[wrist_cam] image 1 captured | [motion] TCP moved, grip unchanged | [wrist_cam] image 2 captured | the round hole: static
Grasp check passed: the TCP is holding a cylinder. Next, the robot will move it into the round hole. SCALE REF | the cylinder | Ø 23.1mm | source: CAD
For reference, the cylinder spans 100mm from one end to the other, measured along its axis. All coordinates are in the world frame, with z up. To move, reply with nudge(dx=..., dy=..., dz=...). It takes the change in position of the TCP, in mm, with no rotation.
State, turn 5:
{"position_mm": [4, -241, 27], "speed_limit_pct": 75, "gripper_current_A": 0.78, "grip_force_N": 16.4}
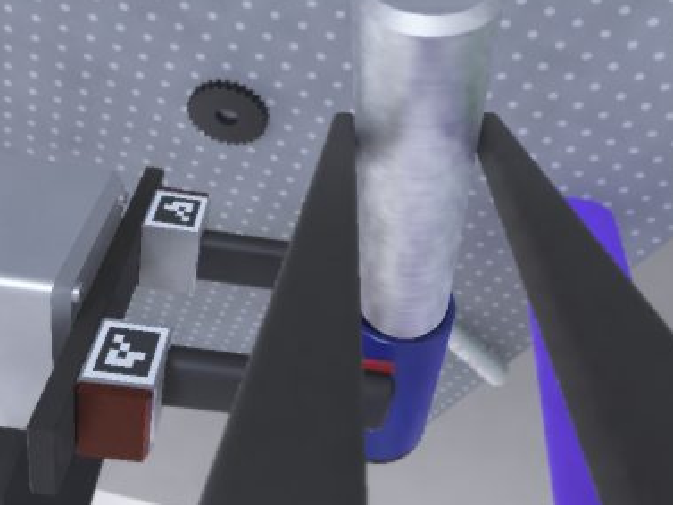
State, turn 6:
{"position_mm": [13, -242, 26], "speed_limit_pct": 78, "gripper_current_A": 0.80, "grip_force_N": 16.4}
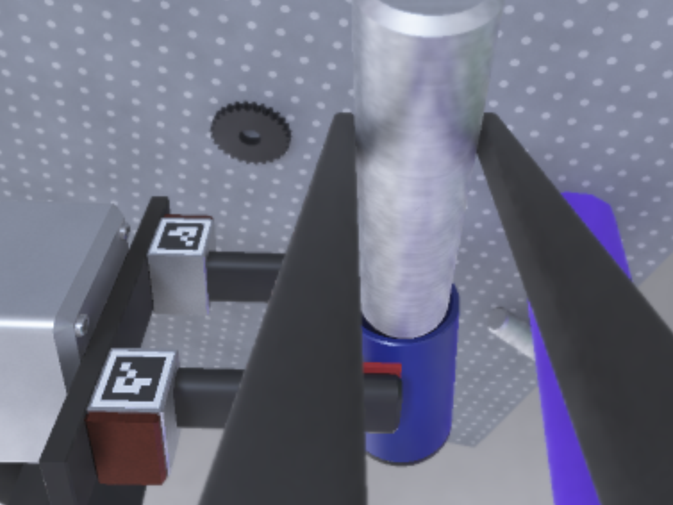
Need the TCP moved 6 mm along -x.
nudge(dx=-6, dy=0, dz=0)

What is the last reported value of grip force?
16.4 N

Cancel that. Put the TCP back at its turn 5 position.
nudge(dx=-9, dy=1, dz=1)
